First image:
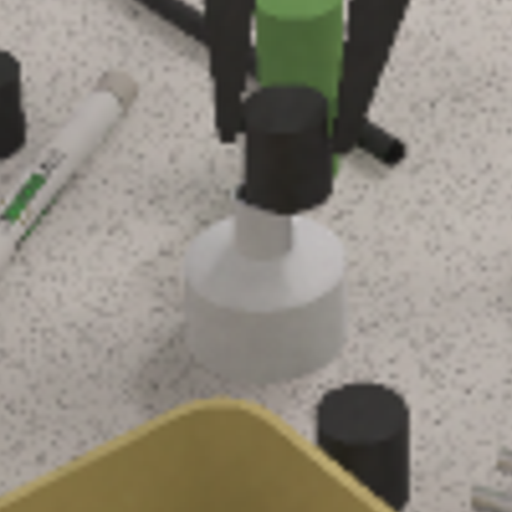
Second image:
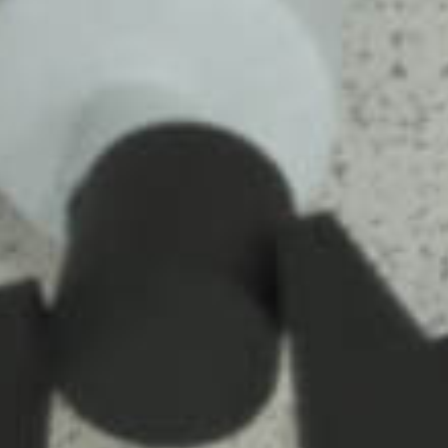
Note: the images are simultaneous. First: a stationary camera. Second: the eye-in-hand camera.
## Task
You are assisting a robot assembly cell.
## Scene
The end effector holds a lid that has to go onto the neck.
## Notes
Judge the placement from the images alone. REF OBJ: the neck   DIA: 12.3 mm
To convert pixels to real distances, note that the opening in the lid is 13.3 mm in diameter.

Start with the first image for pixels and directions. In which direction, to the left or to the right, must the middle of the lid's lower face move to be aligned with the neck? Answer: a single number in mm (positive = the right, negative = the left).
-5.6
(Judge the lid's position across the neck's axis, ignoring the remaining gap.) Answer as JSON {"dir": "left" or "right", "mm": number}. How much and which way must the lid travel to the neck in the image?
{"dir": "left", "mm": 5.6}
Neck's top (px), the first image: (261, 191)
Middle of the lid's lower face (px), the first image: (288, 189)
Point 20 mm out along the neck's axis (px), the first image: (257, 108)
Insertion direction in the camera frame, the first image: [0.03, 0.91, 0.42]
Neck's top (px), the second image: (124, 222)
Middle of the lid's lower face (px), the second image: (188, 212)
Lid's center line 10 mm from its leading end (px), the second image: (174, 282)
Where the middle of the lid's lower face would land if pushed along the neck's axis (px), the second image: (188, 211)
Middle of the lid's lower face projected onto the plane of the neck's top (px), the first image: (288, 190)
